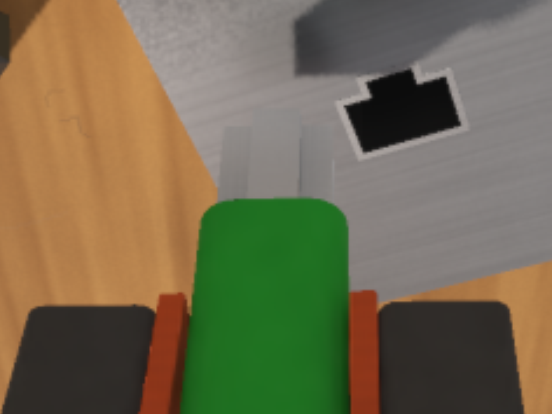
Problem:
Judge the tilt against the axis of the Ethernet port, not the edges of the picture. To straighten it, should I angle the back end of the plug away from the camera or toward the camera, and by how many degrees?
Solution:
Toward the camera, 2.1 degrees
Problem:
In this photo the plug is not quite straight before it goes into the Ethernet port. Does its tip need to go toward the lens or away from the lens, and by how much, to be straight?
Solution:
Away from the lens, 2.1°
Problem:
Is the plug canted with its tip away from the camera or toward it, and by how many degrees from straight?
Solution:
Tip toward the camera, 2.1°
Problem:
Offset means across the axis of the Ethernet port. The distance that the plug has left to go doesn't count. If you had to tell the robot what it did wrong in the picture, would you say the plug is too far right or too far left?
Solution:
I'd say it's too far left.
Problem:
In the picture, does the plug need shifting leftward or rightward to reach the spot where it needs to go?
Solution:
It needs shifting rightward.
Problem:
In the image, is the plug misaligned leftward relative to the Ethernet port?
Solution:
Yes
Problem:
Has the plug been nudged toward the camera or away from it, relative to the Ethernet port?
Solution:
Toward it
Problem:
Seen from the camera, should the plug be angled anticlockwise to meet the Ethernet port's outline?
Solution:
Yes
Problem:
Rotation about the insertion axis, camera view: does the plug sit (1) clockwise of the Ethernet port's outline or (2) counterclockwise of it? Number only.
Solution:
1
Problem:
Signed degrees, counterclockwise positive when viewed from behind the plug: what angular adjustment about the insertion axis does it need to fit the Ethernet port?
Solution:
+17.9
